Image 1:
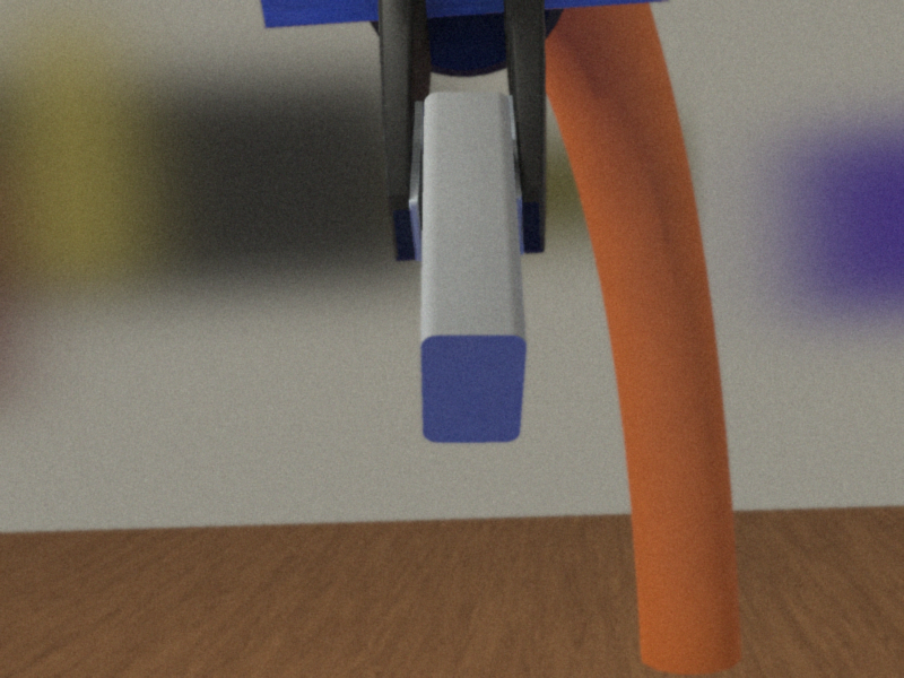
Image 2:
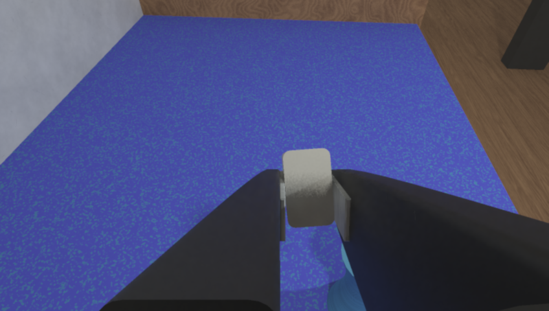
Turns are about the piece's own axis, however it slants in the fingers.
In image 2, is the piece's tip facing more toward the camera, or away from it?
away
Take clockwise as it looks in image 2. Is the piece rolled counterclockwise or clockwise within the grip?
counterclockwise
